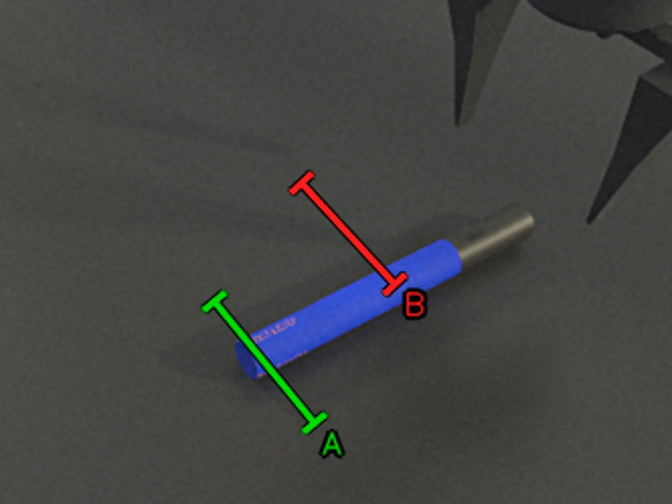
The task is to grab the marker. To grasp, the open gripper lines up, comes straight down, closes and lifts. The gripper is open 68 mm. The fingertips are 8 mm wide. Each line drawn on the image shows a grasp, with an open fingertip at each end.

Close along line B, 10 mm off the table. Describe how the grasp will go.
A finger hits the marker on the way in.
